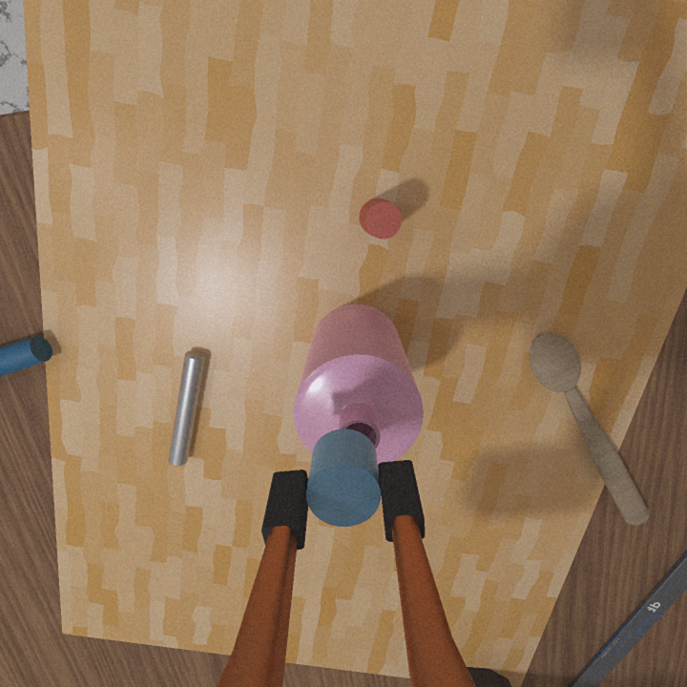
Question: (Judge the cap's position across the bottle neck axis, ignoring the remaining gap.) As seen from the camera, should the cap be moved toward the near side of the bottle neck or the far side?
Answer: far
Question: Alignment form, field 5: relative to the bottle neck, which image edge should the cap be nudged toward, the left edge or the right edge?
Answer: Right edge
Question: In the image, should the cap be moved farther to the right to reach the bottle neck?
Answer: Yes
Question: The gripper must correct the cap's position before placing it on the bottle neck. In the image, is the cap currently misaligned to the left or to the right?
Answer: To the left
